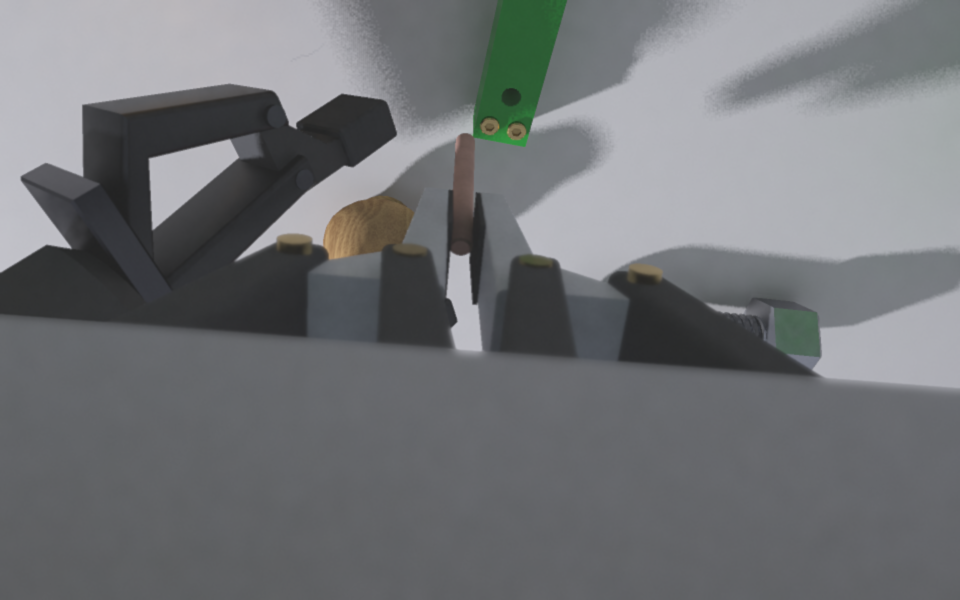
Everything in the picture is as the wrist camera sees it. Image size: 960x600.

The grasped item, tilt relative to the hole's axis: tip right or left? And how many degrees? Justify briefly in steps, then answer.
Tip at (465, 140)
30 mm back along its center line: (462, 210)
If it were straight, that would be at (462, 210)
The difference has a component of 0.2 px left
At about 4.59 px/mm, that's 0.2 / 4.59 = 0.0 mm
Its tail end leans asin(0.0 / 30) = 0° that way
Answer: 0°

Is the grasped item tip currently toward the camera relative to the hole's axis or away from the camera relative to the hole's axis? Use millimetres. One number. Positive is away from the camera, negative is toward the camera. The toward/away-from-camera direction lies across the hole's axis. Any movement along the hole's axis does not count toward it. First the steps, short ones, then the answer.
Tip at (465, 140), hole at (510, 97)
Gap along the axis ≈ 39.0 mm
Pushed straight in, it lands at (468, 72)
Its miss has a component of 25.9 px toward the camera
Scale that way ≈ 3.2 px/mm
Offset = 25.9 / 3.2 = 8.1 mm
Answer: -8.1

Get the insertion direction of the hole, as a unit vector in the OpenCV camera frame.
[0.01, -0.68, 0.73]

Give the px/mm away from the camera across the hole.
3.1

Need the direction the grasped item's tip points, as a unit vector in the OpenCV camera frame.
[0.01, -0.68, 0.73]
